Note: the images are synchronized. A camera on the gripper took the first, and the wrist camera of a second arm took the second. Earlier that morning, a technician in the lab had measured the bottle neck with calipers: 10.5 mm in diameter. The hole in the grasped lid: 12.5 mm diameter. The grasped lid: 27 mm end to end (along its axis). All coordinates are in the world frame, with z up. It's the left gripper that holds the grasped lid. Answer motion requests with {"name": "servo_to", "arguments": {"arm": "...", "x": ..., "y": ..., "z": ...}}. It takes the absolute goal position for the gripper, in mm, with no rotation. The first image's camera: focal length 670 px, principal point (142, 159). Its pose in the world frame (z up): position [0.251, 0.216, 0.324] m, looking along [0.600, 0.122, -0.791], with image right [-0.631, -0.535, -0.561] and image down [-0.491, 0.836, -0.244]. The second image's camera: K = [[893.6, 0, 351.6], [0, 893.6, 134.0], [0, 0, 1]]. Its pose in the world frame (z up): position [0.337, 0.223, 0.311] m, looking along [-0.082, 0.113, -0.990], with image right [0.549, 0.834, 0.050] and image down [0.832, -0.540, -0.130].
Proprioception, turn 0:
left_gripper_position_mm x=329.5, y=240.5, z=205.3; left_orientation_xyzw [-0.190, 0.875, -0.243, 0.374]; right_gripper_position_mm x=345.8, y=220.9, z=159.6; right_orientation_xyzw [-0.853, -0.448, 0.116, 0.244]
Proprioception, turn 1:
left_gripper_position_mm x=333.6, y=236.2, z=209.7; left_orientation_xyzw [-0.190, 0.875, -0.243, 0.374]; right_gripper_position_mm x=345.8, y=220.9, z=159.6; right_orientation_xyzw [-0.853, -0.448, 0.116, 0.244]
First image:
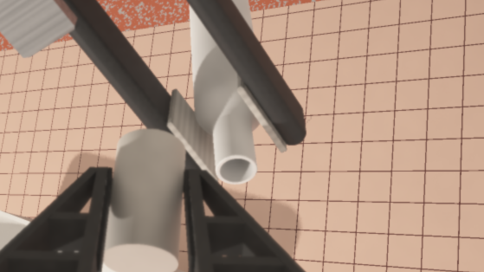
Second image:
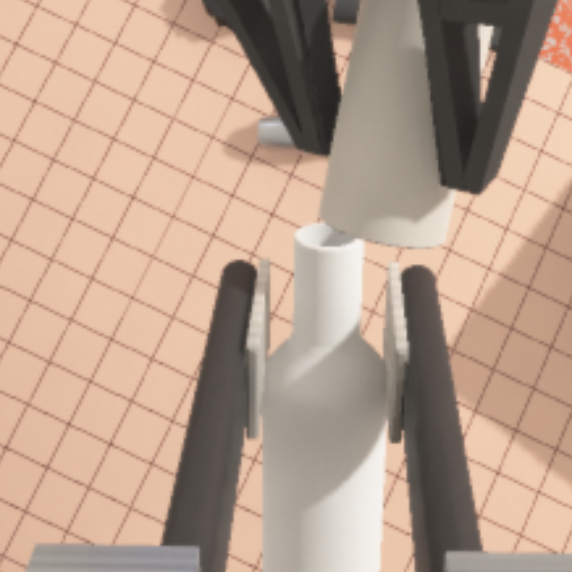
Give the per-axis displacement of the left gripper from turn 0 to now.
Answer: x=4.1, y=-4.3, z=4.4
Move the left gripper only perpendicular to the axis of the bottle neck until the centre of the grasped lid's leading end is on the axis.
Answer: {"name": "servo_to", "arguments": {"arm": "left", "x": 320.9, "y": 238.4, "z": 183.4}}
